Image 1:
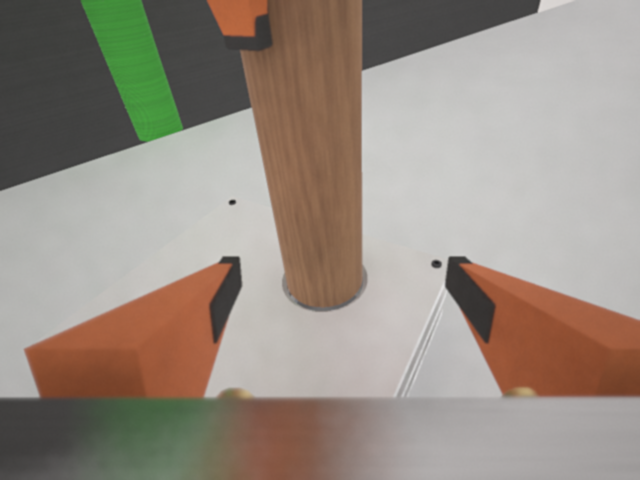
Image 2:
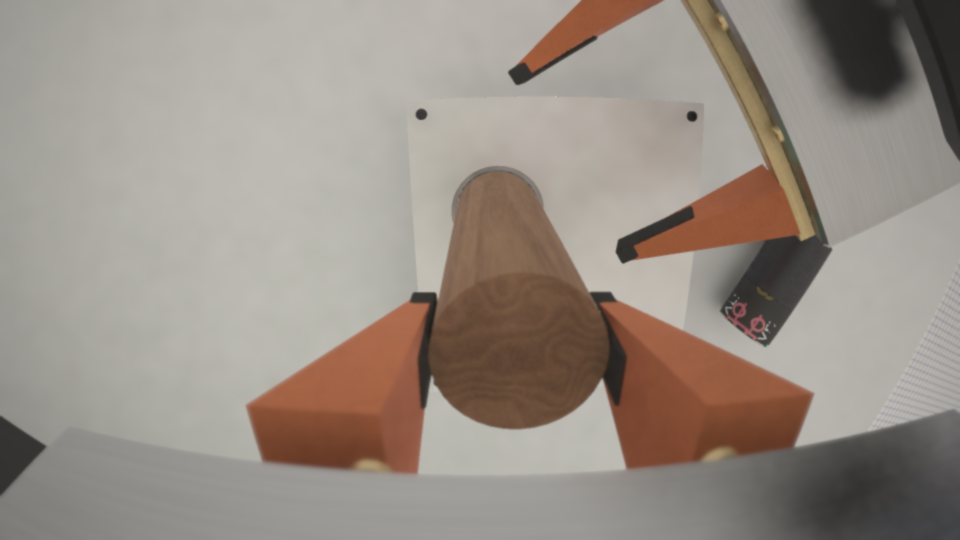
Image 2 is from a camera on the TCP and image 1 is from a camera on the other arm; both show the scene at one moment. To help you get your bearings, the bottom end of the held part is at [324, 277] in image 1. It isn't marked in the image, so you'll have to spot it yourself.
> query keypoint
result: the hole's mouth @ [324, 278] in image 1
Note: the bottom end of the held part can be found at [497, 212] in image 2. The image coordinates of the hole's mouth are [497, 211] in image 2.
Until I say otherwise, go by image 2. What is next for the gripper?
It's lined up and straight, so push it straight in.
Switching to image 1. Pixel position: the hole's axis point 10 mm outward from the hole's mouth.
[322, 260]
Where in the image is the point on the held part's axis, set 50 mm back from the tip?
[313, 170]
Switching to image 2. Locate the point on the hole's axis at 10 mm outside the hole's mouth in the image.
[498, 218]
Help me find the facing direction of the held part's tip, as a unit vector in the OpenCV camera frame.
[0.00, -0.34, 0.94]
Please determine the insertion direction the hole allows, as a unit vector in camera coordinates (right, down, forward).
[0.00, -0.35, 0.94]
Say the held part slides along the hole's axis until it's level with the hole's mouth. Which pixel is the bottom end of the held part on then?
[497, 211]
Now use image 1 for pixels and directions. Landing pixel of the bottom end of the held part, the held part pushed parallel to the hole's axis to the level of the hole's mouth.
[324, 278]
